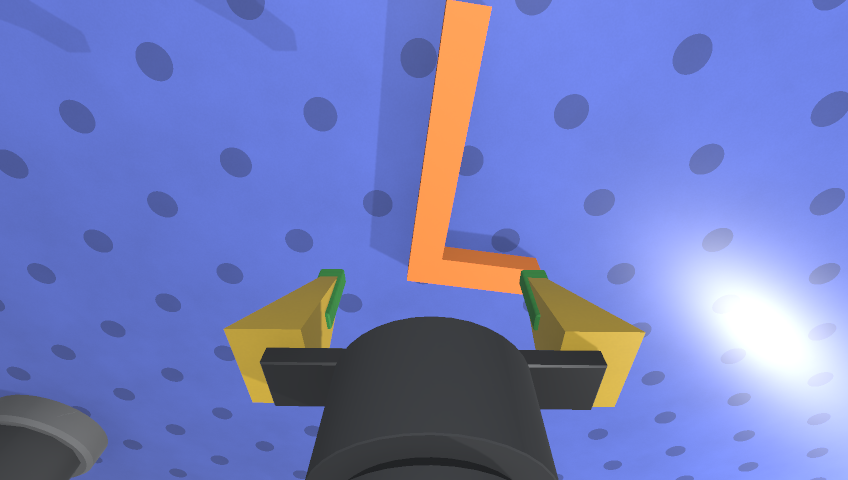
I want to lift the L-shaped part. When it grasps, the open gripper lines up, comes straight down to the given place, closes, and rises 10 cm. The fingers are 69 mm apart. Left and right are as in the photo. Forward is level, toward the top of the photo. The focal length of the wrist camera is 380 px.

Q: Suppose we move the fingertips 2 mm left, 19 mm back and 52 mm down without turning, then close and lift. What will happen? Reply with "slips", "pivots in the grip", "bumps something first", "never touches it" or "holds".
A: holds

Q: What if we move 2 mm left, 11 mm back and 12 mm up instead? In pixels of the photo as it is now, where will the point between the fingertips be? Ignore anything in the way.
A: [425, 318]

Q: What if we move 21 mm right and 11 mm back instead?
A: [483, 298]
